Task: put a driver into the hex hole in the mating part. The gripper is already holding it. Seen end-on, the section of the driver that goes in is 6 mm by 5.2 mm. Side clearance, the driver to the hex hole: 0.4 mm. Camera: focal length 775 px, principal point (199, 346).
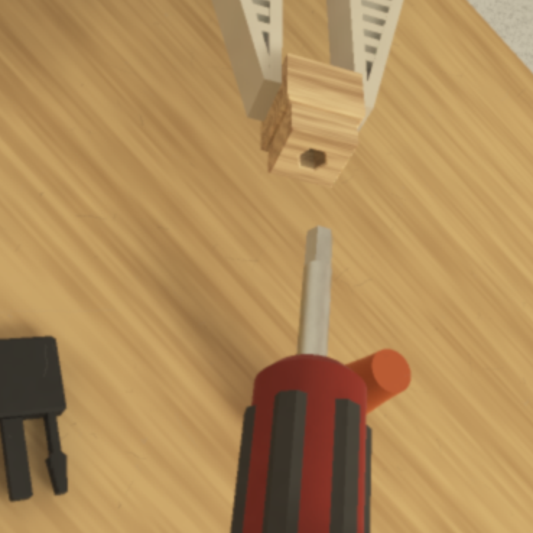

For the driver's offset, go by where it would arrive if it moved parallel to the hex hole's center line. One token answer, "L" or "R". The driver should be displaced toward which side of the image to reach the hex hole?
L
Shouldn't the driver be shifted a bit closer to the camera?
No
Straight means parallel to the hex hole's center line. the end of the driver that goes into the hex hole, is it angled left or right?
right
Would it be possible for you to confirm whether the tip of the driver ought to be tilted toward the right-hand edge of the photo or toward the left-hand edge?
It ought to be tilted toward the left-hand edge.
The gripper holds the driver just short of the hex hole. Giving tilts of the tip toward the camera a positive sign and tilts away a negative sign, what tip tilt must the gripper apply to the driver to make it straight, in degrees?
+2°
